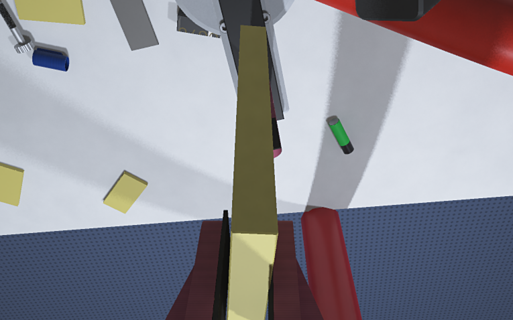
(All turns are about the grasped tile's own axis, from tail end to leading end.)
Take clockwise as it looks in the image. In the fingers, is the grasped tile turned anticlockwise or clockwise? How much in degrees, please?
clockwise, 5°
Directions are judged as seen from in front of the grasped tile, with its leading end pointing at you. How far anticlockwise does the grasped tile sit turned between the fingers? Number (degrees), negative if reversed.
5
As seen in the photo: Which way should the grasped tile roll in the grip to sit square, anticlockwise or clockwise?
anticlockwise
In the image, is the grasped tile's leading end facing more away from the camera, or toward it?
away
